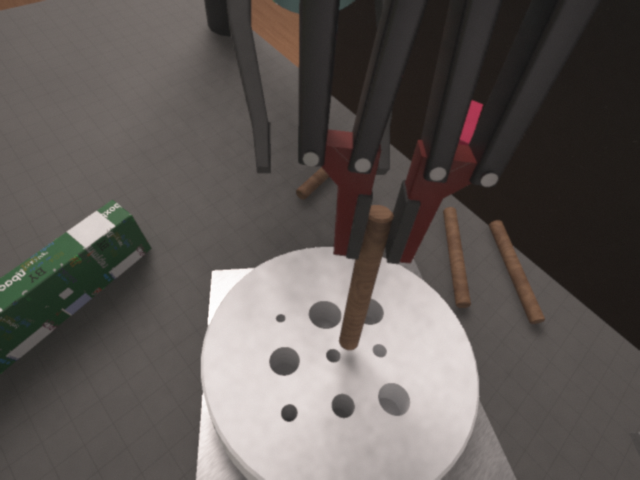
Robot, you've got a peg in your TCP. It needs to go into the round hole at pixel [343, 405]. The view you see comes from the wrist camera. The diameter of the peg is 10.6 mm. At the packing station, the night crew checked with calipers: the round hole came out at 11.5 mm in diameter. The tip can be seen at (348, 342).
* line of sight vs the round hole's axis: 22°
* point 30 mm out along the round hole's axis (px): (352, 378)
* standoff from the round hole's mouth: 8.9 mm
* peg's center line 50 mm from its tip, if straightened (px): (365, 282)
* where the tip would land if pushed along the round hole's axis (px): (346, 350)
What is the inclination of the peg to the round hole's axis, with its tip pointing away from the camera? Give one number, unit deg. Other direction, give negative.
-3
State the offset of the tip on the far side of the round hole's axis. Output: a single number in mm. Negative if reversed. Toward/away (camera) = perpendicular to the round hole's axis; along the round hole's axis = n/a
+28.2
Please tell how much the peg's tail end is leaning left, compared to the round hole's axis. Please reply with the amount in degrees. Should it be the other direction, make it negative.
+1
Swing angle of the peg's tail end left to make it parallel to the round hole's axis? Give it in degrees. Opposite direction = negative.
-1
